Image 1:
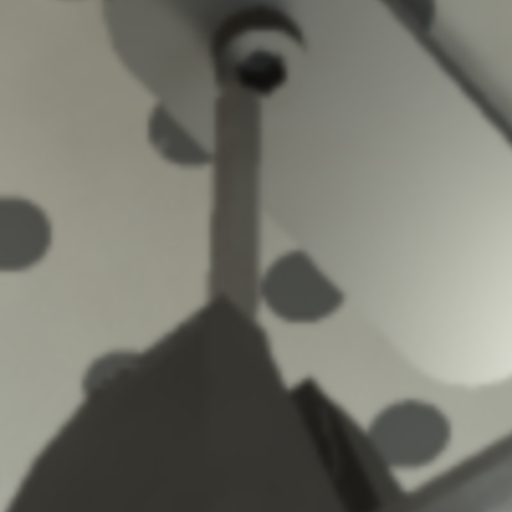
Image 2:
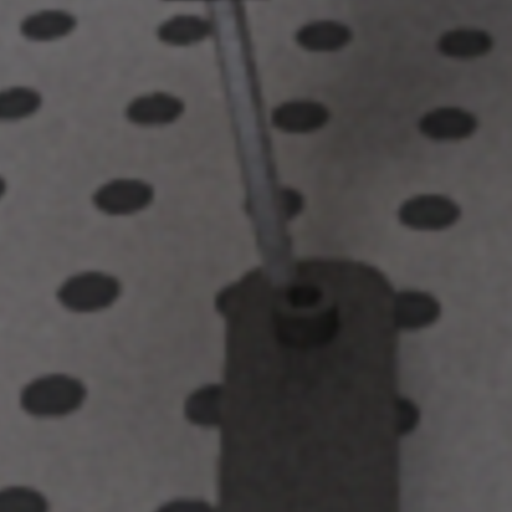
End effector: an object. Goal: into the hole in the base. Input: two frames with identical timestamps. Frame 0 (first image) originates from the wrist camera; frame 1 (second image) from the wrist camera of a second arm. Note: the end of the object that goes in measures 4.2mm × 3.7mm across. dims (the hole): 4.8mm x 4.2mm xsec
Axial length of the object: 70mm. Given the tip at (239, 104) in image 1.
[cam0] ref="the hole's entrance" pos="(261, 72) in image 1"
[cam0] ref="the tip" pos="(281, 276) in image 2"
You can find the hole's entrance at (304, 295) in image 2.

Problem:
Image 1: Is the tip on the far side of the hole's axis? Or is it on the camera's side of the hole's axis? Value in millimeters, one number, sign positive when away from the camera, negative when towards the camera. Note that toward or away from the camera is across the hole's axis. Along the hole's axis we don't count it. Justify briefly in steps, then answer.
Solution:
Image 1: tip at (239, 104), hole at (261, 72)
Image 2: tip at (281, 276), hole at (304, 295)
Let g be the gap along the axis, d the offset away from image 1's camera, and s the offset to the right in image 1
s ≈ -2.4 mm
In image 1 it looks 2.3 mm out along the axis: 0.43 g + 0.9 d + 0.01 s = 2.3
In image 2 it looks 2.5 mm out along the axis: 0.79 g - 0.52 d - 0.34 s = 2.5
Solving: g = 2.9 mm, d = 1.2 mm
So: +1.2

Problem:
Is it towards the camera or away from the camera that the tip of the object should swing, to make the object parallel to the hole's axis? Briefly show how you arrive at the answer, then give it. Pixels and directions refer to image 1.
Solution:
If it were straight, the object would be seen about 26° from end-on
It's seen about 30° from end-on
Its rear end leans 30 - 26 = 4° away from the camera, so its tip points towards the camera
So: away

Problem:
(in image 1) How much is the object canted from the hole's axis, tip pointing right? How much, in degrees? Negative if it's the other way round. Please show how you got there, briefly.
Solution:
Tip at (239, 104)
20 mm back along its center line: (235, 228)
If it were straight, that would be at (256, 212)
The difference has a component of 23.5 px left
At about 12.69 px/mm, that's 23.5 / 12.69 = 1.9 mm
Its rear end leans asin(1.9 / 20) = 5° that way, so its tip points right
So: +5

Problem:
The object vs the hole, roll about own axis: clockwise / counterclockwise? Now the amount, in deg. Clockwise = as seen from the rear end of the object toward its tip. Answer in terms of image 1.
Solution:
Hard to tell from this view: somewhere between 19 degrees clockwise and 9 degrees counterclockwise. A closer look or another angle would help.
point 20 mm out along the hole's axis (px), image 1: (281, 177)
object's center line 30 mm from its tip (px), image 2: (238, 72)
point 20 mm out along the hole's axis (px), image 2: (295, 161)
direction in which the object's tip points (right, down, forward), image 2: [0.08, 0.70, 0.71]
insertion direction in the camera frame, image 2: [-0.03, 0.71, 0.70]
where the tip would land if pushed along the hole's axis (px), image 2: (282, 295)
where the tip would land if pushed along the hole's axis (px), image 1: (236, 89)
